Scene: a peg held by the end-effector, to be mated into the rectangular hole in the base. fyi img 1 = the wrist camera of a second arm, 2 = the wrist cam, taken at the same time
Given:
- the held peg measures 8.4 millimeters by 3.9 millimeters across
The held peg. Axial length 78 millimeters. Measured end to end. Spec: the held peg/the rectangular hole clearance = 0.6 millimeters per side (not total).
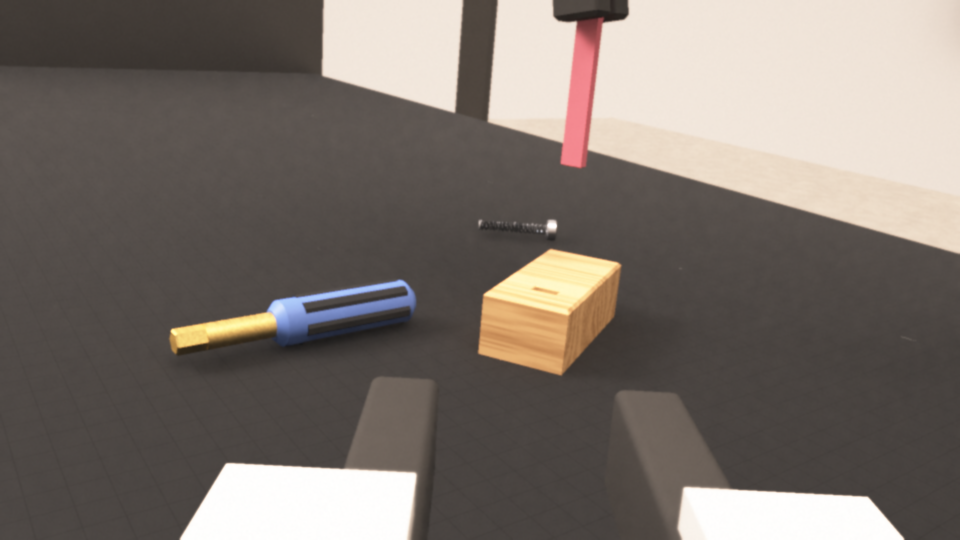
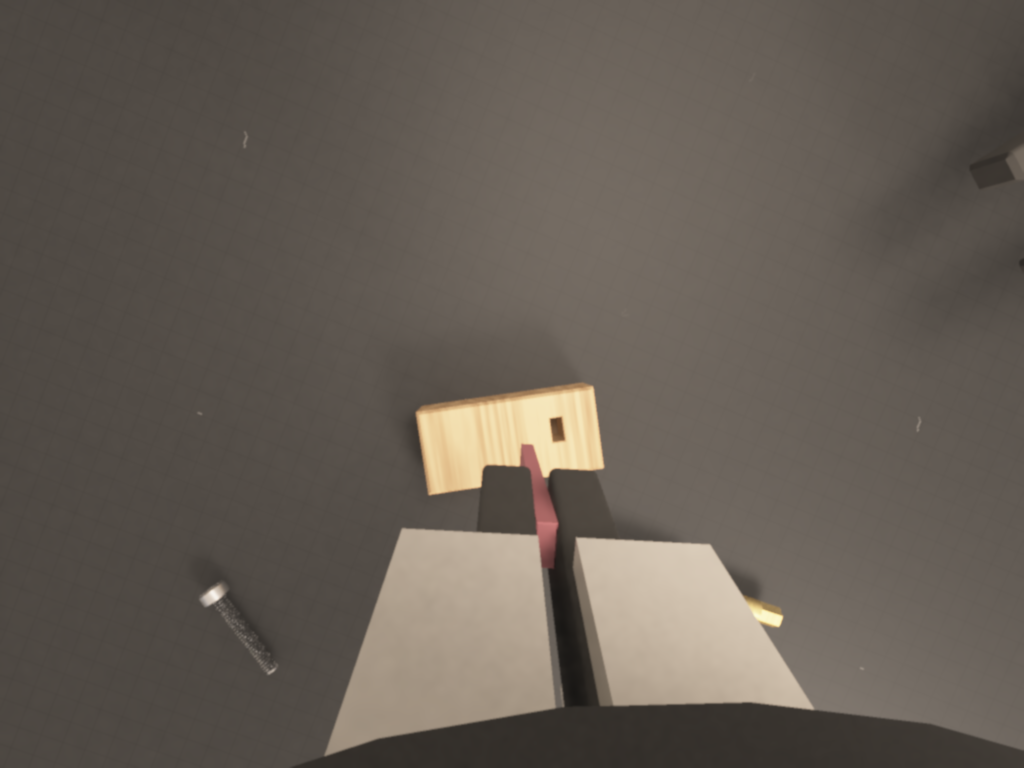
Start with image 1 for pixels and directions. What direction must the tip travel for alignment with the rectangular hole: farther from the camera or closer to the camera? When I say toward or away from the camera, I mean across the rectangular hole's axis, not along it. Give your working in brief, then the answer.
Tip at x=573, y=165, rectangular hole at x=545, y=290
Gap along the axis ≈ 44.6 mm
Pushed straight in, it lands at x=559, y=279
Its miss has a component of 12.6 px farther from the camera
Scale that way ≈ 0.84 px/mm
Offset = 12.6 / 0.84 = 15.0 mm
=> closer

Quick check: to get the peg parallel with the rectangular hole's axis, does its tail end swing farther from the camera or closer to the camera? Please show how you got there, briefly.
If it were straight, the peg would be seen about 80° from end-on
It's seen about 82° from end-on
Its tail end leans 82 - 80 = 2° farther from the camera, so its tip points closer to the camera
=> closer

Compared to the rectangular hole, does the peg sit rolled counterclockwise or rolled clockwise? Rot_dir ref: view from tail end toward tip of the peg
clockwise
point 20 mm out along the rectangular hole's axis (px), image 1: x=551, y=238
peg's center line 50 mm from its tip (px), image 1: x=589, y=26
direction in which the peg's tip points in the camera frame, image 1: [-0.09, 0.96, 0.28]
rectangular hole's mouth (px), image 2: x=557, y=429
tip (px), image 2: x=526, y=457
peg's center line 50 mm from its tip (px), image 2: x=536, y=502
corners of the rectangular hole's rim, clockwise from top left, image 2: x=549, y=418, x=561, y=416, x=565, y=440, x=552, y=442
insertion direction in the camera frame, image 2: [-0.05, -0.06, 1.00]
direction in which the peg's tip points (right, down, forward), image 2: [-0.02, -0.08, 1.00]
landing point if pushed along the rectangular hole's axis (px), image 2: x=517, y=435

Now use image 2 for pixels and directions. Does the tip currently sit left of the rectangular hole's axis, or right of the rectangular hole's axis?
left

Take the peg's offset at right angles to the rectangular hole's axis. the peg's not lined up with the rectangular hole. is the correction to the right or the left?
to the right
